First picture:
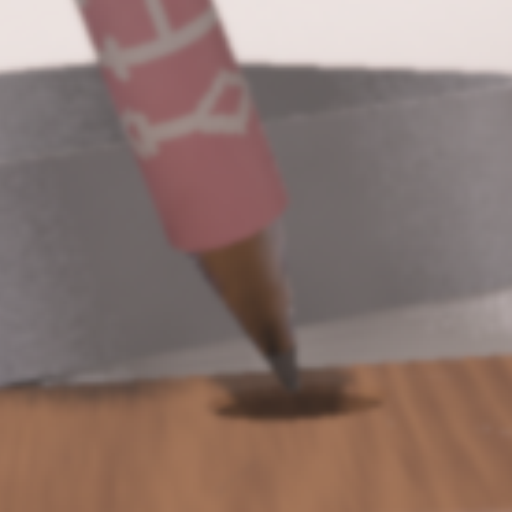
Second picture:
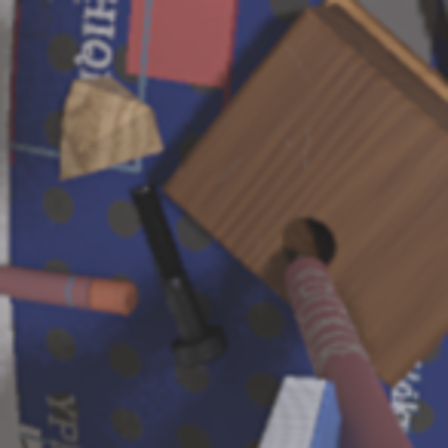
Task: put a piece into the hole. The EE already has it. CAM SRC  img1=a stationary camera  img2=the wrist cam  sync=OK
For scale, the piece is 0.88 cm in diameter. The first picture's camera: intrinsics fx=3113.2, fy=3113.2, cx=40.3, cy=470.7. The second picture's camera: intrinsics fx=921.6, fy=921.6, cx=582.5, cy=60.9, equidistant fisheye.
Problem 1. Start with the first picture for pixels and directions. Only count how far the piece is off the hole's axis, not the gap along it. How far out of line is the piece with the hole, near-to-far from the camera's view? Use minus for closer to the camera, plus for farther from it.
+3.2 mm
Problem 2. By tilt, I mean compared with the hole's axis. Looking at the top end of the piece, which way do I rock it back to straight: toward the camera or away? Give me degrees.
Away from the camera, 15°
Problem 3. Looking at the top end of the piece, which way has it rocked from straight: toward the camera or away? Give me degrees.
Toward the camera, 15°
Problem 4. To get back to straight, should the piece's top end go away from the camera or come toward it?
Away
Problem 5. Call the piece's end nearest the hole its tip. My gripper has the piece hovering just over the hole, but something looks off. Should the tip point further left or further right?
Further left.
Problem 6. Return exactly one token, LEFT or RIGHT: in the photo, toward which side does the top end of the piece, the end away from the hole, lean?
LEFT
